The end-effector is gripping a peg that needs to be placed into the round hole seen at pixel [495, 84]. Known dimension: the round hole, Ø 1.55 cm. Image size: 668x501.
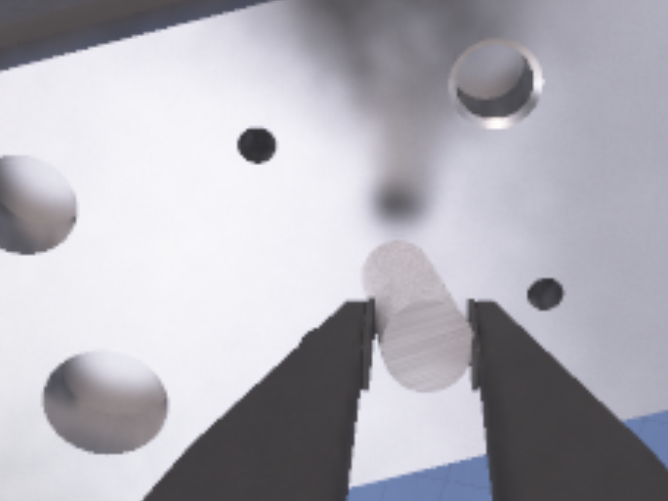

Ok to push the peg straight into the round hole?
No. Swing the peg's rear end 7° left and 15° away from the camera, pivoting on its tip. Move the peg 26 mm right and 28 mm towards the camera. Then slide it straight in.
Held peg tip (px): [396, 275]
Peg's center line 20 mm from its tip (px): [408, 302]
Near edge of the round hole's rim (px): [488, 47]
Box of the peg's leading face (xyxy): [361, 240, 432, 311]
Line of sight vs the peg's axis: 14°
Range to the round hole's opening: 19.1 cm
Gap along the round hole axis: 15 mm
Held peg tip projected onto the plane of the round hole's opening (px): [394, 239]
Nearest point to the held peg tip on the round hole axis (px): [506, 110]
